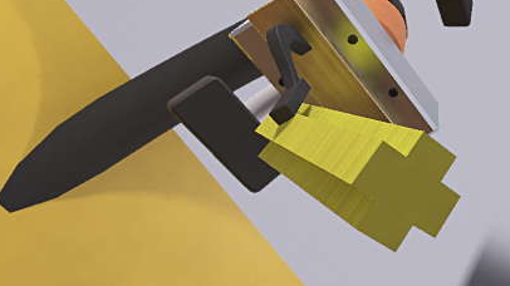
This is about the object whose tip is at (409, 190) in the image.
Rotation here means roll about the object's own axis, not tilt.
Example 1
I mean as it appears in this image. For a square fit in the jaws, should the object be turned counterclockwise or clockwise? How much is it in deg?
14 deg clockwise
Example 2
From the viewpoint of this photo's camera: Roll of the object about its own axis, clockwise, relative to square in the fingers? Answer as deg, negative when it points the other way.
-14
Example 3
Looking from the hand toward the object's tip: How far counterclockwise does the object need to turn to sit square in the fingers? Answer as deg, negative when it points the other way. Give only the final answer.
14
